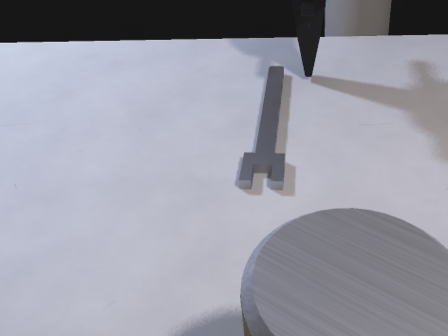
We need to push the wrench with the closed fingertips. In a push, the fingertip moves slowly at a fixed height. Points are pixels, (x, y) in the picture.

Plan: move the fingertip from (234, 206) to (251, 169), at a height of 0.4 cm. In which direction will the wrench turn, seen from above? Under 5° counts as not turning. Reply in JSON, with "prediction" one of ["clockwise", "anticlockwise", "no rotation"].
{"prediction": "no rotation"}
